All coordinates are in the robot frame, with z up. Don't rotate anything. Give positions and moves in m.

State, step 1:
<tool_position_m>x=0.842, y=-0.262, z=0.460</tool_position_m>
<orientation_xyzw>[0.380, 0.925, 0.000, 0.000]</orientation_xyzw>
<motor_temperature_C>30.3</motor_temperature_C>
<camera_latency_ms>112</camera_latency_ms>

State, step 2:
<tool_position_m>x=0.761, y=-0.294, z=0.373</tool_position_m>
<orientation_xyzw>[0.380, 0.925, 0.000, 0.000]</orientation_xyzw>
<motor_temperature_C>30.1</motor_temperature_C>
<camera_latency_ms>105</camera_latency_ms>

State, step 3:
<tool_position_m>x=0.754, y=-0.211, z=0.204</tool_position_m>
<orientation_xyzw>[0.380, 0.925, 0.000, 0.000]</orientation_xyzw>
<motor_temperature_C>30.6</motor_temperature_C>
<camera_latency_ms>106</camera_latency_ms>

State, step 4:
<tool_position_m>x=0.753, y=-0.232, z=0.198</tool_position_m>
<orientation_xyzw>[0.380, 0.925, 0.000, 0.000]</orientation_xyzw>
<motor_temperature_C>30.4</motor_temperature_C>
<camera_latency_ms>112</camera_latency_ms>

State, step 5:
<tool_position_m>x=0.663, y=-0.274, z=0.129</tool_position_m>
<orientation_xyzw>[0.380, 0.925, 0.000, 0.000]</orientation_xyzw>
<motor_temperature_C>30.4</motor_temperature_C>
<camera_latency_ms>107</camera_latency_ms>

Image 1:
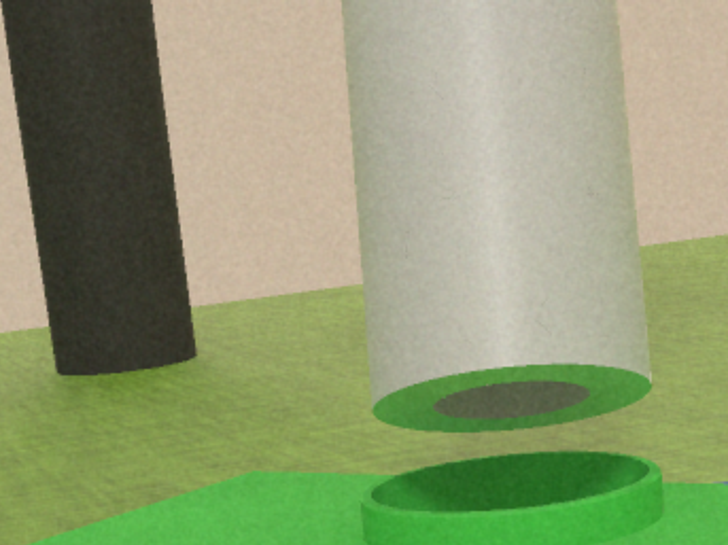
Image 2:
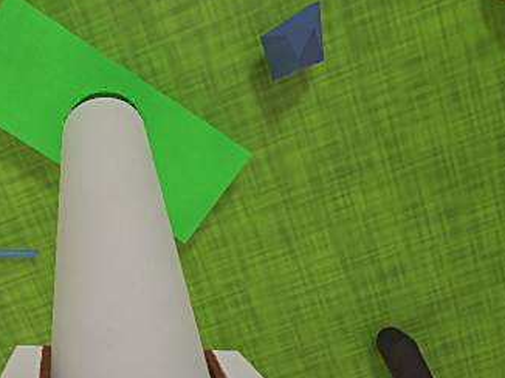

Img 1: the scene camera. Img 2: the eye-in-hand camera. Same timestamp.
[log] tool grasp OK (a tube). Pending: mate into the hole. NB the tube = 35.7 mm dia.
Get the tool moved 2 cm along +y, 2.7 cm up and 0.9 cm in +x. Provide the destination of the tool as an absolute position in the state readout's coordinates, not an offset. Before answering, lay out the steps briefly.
Now at x=0.663, y=-0.274, z=0.129
Move by x=0.009, y=0.020, z=0.027
x: 0.663 + 0.009 = 0.672
y: -0.274 + 0.020 = -0.254
z: 0.129 + 0.027 = 0.156
=> x=0.672, y=-0.254, z=0.156
